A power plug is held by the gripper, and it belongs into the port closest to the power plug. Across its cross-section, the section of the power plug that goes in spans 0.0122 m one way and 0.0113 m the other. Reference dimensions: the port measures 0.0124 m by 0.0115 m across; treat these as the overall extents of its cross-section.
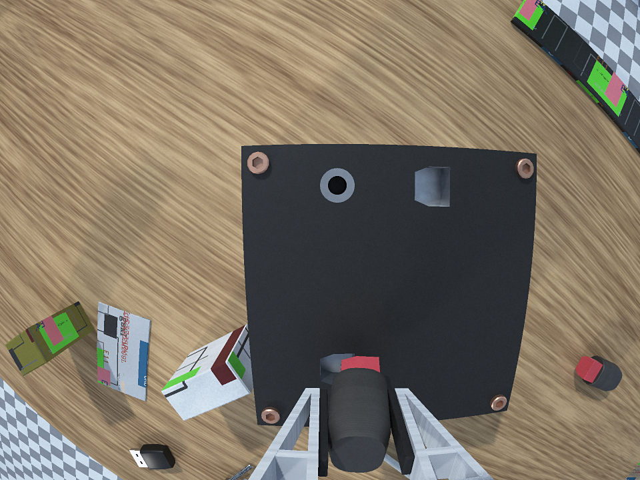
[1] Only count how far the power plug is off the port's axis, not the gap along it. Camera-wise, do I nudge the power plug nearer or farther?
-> farther
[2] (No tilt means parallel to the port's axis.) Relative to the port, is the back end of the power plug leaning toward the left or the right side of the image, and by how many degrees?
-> Toward the left side, 5.8 degrees
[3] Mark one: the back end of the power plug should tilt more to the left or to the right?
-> right
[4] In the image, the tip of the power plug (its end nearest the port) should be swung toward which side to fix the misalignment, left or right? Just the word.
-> left
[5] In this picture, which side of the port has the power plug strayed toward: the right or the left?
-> It has strayed toward the right.
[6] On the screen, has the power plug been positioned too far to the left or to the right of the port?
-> It has been positioned too far to the right.
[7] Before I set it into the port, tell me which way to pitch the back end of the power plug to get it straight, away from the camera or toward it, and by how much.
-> Toward the camera by 7.6°
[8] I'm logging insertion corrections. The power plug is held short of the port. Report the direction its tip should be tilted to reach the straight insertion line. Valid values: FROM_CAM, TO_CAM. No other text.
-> FROM_CAM
